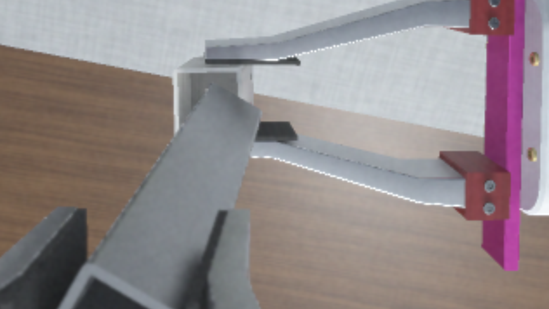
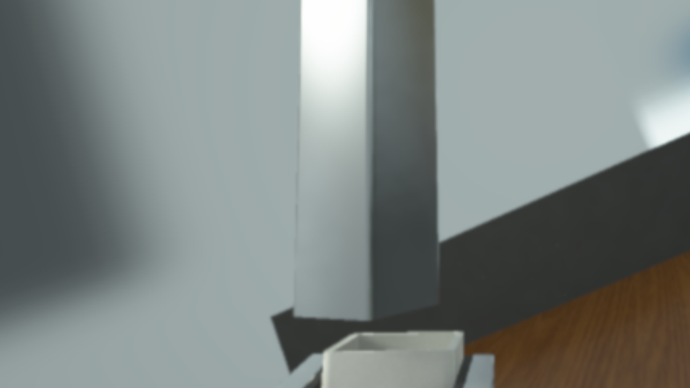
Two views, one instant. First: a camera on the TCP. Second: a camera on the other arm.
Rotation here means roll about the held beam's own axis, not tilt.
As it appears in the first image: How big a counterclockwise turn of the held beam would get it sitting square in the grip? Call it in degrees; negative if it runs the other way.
+30
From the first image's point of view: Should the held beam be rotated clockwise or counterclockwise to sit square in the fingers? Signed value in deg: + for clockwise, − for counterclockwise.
-30
